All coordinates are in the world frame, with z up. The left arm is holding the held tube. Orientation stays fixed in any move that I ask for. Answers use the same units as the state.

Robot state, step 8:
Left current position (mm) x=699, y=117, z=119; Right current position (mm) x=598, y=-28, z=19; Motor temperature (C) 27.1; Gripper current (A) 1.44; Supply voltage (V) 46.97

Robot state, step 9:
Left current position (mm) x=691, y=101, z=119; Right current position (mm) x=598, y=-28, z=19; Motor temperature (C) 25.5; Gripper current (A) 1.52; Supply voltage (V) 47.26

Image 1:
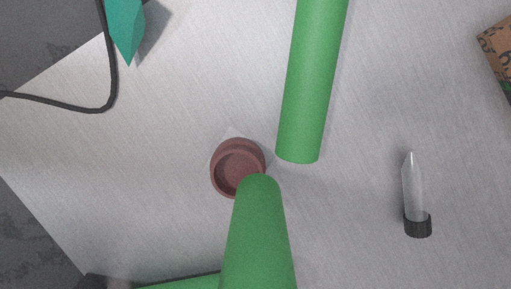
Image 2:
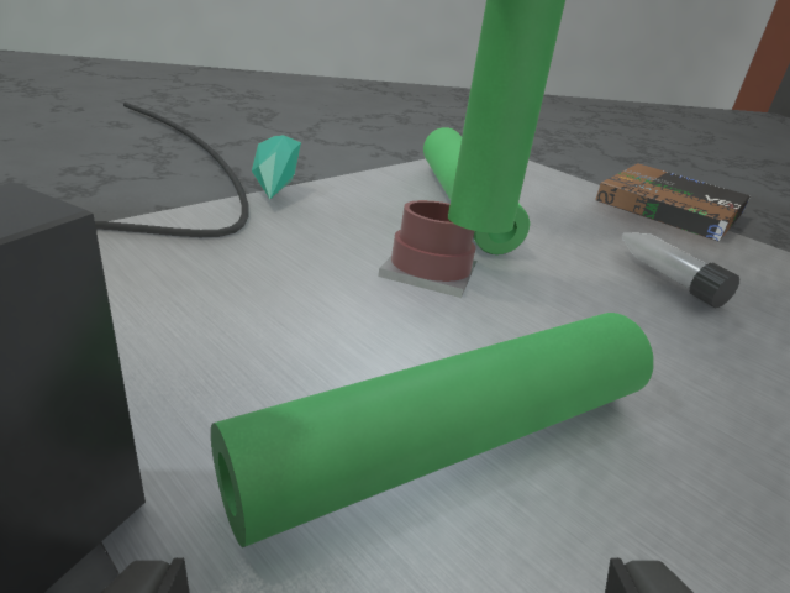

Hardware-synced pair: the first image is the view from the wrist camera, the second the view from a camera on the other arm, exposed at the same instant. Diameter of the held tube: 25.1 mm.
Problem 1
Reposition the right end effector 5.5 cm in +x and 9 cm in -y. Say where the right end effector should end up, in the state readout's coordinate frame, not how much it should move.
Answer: x=653, y=-118, z=19
